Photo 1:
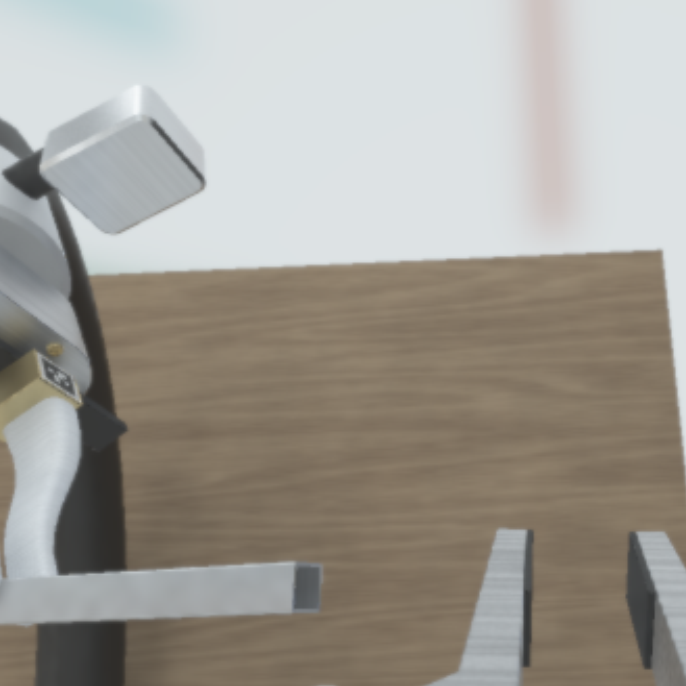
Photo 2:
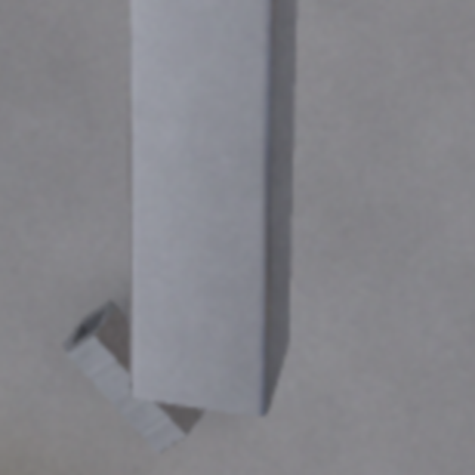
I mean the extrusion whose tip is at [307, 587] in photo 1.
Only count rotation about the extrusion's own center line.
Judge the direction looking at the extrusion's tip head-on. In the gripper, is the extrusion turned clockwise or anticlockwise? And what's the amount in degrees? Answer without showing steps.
anticlockwise, 17 degrees
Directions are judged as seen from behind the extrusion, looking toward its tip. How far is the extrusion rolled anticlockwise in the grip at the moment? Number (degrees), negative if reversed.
-17
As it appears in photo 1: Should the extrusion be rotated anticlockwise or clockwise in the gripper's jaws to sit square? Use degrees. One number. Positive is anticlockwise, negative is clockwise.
-17
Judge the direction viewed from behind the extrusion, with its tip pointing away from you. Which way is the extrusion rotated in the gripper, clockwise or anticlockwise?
clockwise
